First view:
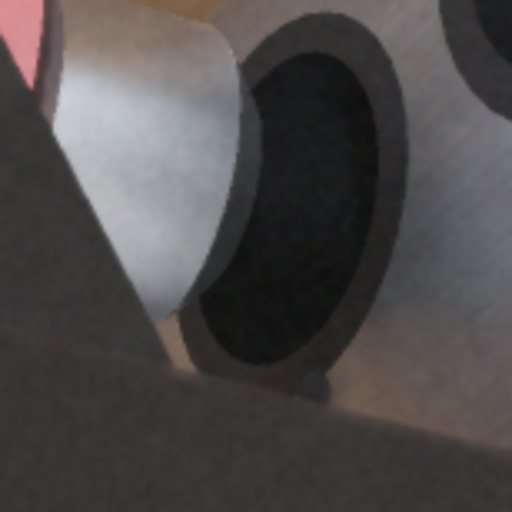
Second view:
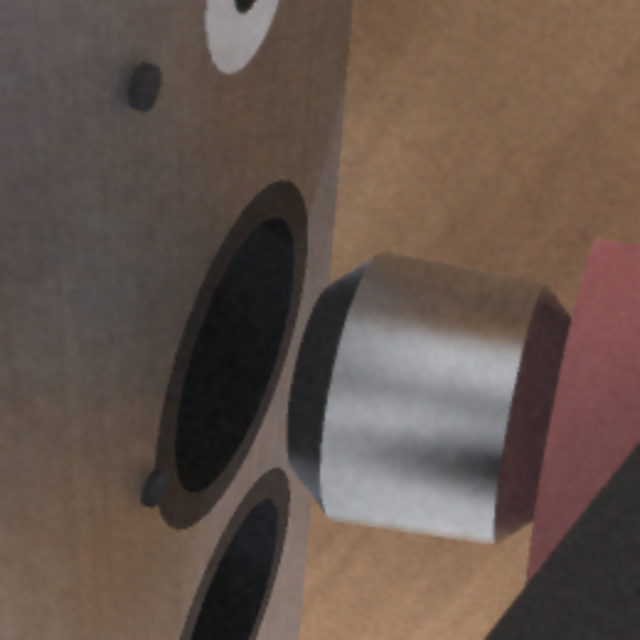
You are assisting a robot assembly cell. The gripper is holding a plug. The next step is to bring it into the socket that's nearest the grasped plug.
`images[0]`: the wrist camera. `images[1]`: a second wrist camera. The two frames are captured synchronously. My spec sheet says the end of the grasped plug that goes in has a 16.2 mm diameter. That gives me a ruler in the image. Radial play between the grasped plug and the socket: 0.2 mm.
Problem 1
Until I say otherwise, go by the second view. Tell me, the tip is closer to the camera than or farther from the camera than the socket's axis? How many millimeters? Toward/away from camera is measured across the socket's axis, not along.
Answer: closer, 0.1 mm
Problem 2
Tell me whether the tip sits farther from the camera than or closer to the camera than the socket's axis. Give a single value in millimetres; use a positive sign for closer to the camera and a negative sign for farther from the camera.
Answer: +0.1
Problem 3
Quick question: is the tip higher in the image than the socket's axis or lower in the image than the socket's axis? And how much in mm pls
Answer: lower, 0.1 mm
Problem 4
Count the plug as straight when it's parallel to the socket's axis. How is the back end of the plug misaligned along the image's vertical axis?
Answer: Tilted up
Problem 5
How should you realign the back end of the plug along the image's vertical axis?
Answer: Tilt it down
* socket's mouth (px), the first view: (280, 206)
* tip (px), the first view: (207, 189)
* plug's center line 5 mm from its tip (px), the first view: (118, 164)
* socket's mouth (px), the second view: (238, 354)
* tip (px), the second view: (317, 378)
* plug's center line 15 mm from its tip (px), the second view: (580, 424)
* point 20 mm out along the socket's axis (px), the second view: (585, 448)
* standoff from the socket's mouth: 4.4 mm
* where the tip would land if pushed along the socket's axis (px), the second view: (236, 356)
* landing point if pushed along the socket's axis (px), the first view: (281, 209)
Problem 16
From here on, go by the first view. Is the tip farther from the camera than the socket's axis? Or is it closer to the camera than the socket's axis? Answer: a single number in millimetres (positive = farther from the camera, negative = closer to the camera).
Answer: -0.1
